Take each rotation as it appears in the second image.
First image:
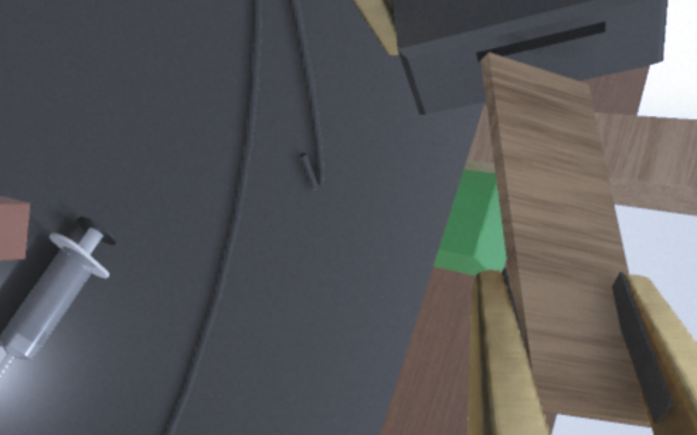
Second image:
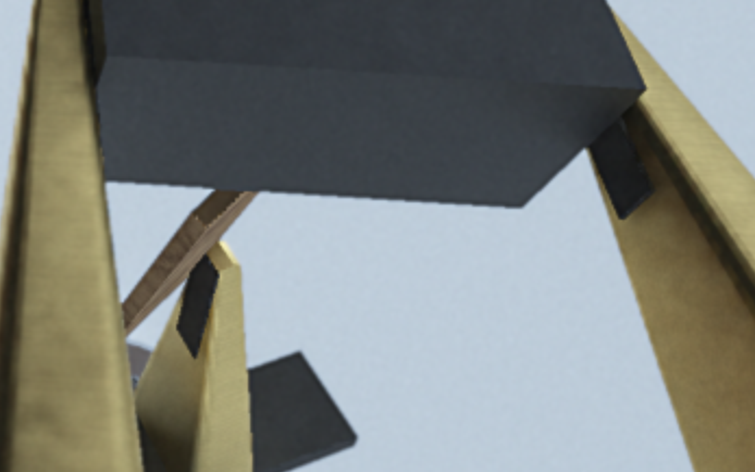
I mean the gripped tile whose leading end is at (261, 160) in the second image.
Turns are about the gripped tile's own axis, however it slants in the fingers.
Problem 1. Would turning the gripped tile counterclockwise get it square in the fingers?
No
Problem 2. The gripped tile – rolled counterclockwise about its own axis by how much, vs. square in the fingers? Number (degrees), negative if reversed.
22
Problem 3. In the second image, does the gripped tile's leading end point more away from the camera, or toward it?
Toward
